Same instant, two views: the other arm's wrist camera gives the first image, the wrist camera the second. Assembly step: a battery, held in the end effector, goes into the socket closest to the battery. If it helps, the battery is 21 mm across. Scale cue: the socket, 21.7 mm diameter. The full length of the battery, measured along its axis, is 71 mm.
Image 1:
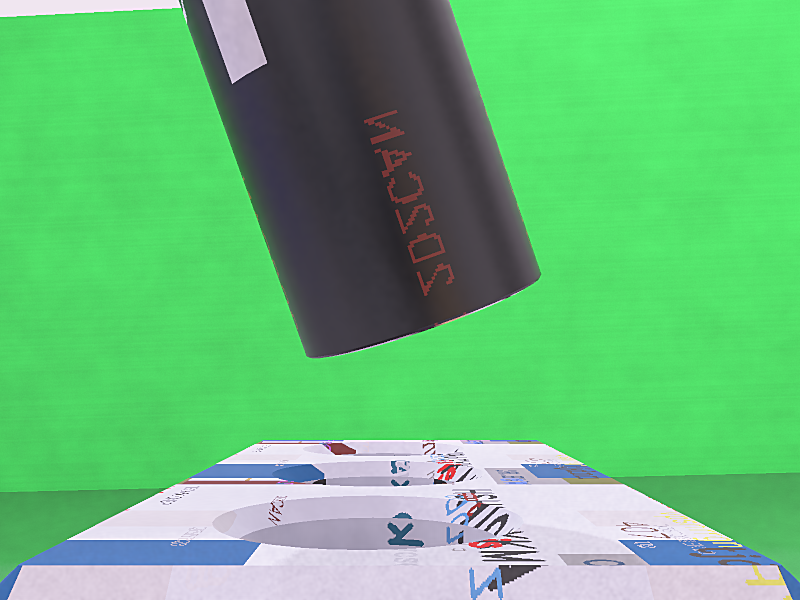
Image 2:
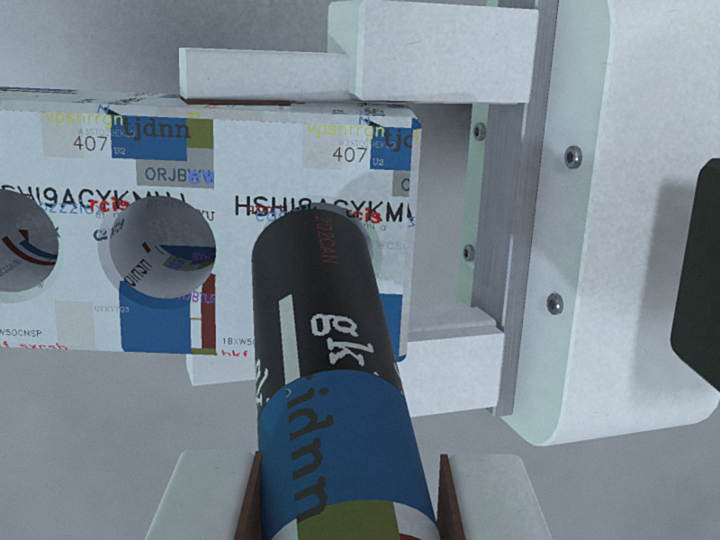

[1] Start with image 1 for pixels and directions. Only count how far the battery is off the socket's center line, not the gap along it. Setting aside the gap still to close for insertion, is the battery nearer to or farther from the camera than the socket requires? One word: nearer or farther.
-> farther
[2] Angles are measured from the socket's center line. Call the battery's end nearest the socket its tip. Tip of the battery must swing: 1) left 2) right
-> 1
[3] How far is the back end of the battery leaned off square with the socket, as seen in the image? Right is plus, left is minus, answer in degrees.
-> -19°
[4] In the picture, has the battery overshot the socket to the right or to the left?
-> It has overshot to the right.
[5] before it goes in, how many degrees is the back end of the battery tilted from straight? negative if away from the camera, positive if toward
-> +9°
